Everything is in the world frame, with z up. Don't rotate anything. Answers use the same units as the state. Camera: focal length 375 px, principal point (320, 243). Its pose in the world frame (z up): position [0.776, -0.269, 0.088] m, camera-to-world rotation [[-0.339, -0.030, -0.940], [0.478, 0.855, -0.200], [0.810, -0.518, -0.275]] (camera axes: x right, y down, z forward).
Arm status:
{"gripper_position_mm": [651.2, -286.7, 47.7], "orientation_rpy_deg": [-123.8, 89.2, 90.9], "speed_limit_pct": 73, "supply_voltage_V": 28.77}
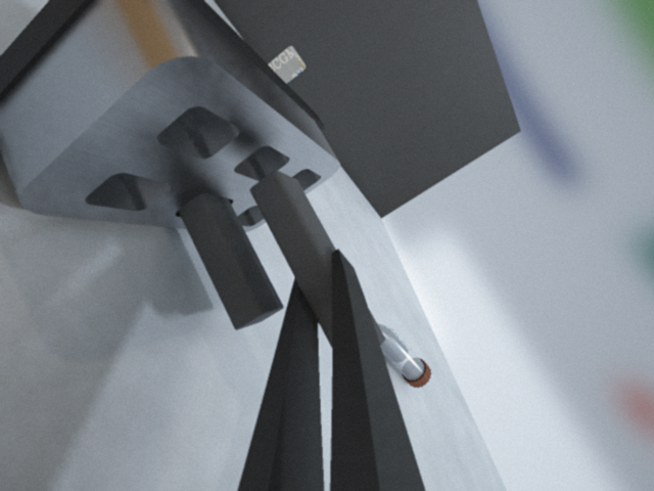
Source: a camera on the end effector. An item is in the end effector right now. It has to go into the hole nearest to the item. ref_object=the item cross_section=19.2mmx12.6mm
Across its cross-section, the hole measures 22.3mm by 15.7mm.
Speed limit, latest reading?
73%
